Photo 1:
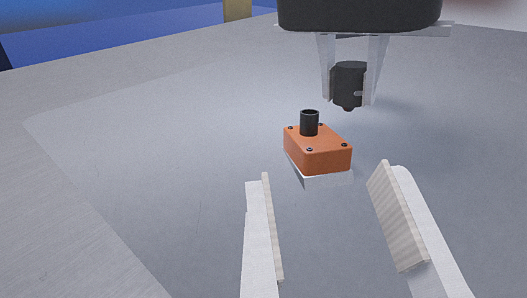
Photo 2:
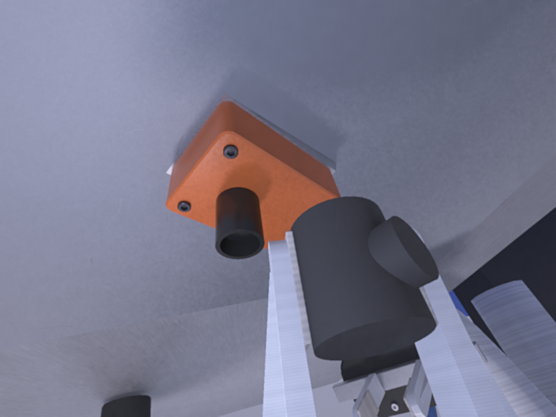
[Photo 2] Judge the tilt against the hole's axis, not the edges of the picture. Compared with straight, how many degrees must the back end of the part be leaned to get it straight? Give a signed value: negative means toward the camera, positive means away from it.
-3°
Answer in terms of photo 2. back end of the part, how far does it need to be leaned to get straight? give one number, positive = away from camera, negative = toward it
-3°
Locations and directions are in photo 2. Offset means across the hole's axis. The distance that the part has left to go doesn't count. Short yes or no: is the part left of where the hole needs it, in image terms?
No
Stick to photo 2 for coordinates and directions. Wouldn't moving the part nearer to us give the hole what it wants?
No
